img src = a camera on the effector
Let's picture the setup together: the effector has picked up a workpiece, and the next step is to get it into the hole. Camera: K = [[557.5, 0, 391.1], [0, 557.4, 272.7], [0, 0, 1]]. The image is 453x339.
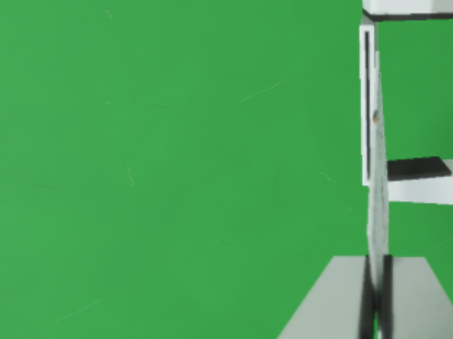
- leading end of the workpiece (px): (382, 129)
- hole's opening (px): (367, 111)
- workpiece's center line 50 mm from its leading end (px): (380, 222)
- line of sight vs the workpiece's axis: 30°
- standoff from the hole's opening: 15.1 mm
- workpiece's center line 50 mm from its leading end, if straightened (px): (380, 193)
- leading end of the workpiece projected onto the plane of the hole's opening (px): (383, 114)

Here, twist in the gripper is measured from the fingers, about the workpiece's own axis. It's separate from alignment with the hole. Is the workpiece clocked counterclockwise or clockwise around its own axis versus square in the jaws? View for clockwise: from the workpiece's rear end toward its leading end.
counterclockwise

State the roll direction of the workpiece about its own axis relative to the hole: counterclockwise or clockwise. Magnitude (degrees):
counterclockwise, 4°

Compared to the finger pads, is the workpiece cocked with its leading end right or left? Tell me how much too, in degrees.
0°

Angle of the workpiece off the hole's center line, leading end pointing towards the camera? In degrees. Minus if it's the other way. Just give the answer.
+11

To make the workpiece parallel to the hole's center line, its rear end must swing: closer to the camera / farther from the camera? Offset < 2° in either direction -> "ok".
closer

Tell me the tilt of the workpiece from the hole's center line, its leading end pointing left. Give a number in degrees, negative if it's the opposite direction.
+1

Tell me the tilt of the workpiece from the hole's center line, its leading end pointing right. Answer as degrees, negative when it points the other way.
-1
